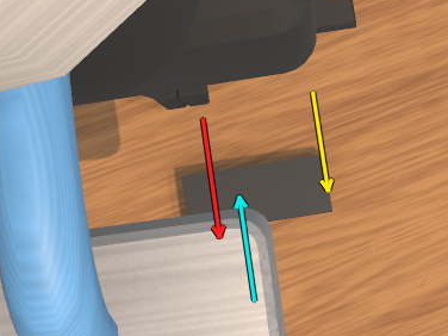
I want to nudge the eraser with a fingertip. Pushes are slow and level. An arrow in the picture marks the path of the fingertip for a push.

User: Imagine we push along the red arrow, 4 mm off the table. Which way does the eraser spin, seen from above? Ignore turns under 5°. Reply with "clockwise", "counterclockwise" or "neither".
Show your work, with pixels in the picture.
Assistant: The push goes from [202, 119] to [219, 236].
In the picture, it goes mostly down.
The center of mass is at [257, 194].
The push's line passes left of the center of mass.
Pushing down, left of the center of mass, turns it counterclockwise.
Answer: counterclockwise
